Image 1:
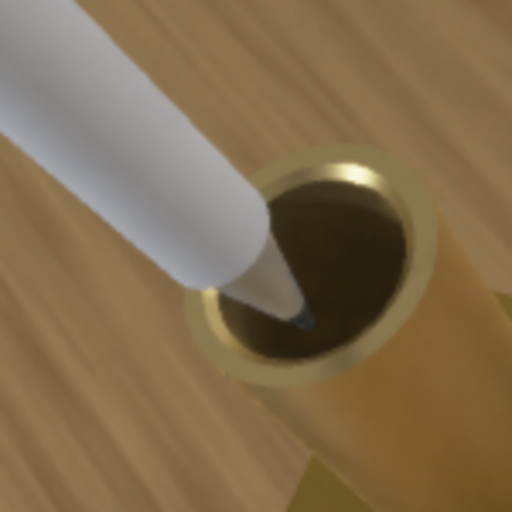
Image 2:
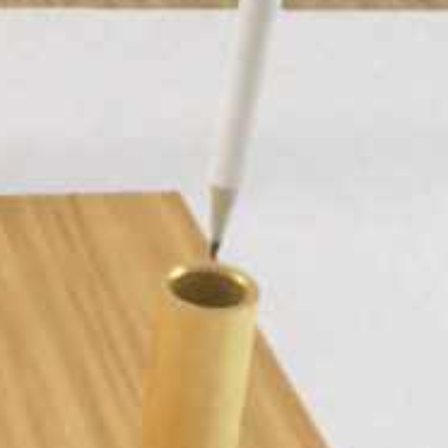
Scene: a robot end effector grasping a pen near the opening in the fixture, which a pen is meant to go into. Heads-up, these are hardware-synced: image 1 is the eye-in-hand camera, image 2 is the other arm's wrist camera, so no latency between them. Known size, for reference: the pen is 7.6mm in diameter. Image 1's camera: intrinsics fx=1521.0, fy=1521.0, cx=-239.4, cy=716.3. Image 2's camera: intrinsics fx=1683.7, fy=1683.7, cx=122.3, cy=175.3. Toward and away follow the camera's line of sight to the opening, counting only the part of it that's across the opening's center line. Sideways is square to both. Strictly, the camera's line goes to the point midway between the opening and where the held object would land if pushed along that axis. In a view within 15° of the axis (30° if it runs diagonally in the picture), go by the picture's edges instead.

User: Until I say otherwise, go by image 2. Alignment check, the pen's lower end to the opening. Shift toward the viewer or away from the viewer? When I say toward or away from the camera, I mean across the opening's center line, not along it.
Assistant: toward
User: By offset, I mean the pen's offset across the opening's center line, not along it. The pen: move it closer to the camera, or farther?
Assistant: Closer
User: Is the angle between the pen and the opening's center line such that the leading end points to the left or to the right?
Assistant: left
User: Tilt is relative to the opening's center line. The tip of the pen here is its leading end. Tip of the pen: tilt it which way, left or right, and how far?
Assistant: 2° to the right
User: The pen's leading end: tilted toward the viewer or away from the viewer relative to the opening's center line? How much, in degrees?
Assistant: 0 deg
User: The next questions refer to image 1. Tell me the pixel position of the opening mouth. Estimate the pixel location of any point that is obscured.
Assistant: (304, 265)
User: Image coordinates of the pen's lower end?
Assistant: (309, 324)
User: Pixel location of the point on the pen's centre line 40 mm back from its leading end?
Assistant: (55, 85)
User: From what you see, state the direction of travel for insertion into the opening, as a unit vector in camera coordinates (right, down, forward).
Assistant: [0.61, 0.17, 0.77]
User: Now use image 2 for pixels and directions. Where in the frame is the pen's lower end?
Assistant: (213, 258)
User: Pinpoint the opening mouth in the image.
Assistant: (208, 286)
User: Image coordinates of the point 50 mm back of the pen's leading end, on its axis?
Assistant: (255, 26)
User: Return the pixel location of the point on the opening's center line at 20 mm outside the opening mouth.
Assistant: (221, 195)
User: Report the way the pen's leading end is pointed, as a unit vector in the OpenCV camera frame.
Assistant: [-0.14, 0.89, 0.44]
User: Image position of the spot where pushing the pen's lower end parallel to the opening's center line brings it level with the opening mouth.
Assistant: (211, 270)
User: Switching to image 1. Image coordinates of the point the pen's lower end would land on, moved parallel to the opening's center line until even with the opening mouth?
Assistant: (320, 336)
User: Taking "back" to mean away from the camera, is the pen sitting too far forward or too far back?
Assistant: too far forward
